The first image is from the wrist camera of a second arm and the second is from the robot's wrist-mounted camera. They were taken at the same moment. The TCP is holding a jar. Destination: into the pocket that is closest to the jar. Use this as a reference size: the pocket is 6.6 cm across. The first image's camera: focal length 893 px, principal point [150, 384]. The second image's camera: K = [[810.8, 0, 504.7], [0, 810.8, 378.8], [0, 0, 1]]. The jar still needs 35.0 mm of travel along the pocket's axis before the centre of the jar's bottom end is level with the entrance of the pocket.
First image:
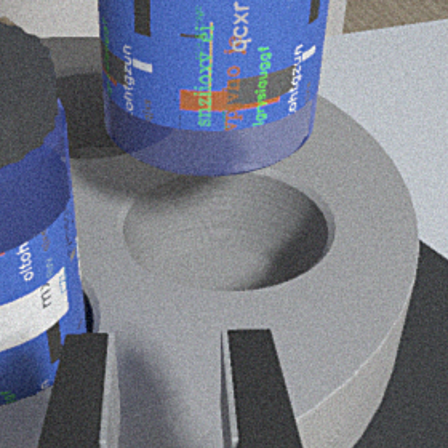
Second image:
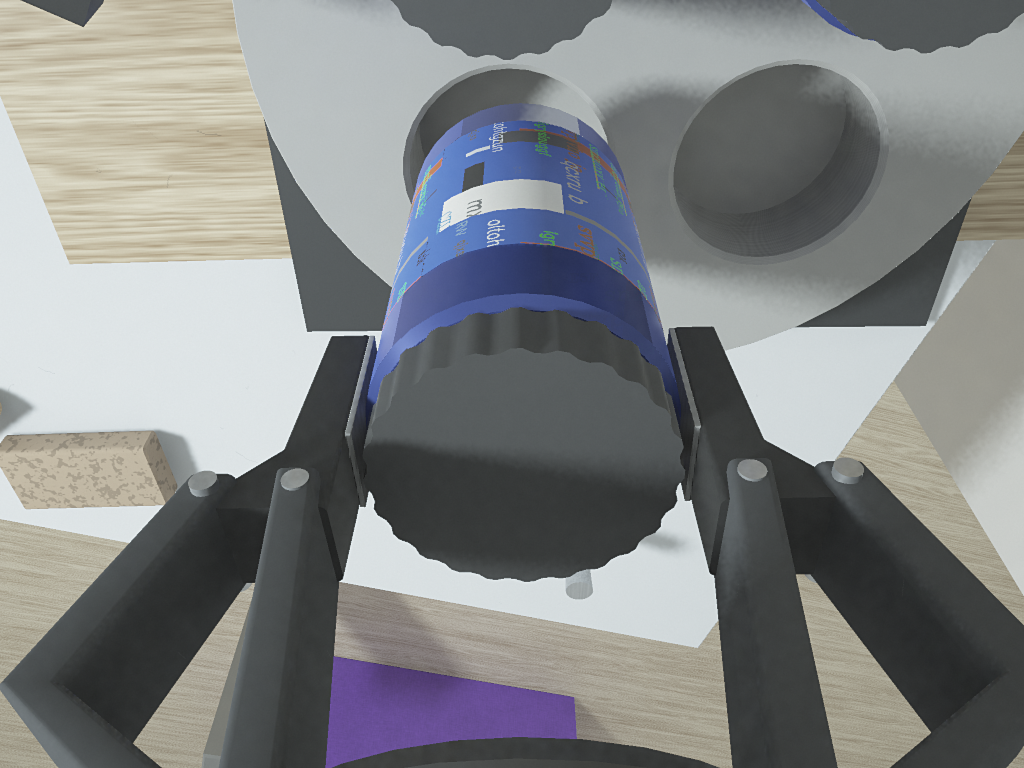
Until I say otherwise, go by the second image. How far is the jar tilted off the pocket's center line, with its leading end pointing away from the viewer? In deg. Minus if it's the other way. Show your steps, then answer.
Leading end at [520, 205]
50 mm back along its center line: [521, 297]
If it were straight, that would be at [521, 297]
The difference has a component of 0.0 px toward the viewer
At about 3.56 px/mm, that's 0.0 / 3.56 = 0.0 mm
Its rear end leans asin(0.0 / 50) = 0° that way
=> 0
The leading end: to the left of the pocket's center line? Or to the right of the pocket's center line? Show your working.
Leading end at [520, 205], pocket at [509, 173]
Gap along the axis ≈ 35.0 mm
Pushed straight in, it lands at [520, 158]
Its miss has a component of 10.3 px to the right
Scale that way ≈ 3.08 px/mm
Offset = 10.3 / 3.08 = 3.3 mm
=> Right
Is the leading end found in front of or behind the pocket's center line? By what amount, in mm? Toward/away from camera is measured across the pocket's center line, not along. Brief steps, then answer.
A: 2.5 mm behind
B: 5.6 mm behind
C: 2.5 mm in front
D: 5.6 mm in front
The second image: leading end at [520, 205], pocket at [509, 173]
The first image: leading end at [208, 122], pocket at [225, 221]
Let g be the gap along the axis, d the offset away from the second image's camera, and s the offset to the right in the second image
s ≈ 3.3 mm
In the second image it looks 8.9 mm out along the axis: 0.4 g + 0.92 d - 0.01 s = 8.9
In the first image it looks 28.2 mm out along the axis: 0.81 g + 0.34 d + 0.47 s = 28.2
Solving: g = 35.3 mm, d = -5.6 mm
=> D
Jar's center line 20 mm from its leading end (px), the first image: [210, 57]
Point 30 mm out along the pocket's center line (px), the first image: [229, 137]
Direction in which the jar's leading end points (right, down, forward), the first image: [0.02, 0.70, 0.72]
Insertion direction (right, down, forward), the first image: [0.02, 0.70, 0.72]
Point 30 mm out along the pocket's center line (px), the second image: [509, 215]
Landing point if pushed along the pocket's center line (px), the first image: [205, 221]
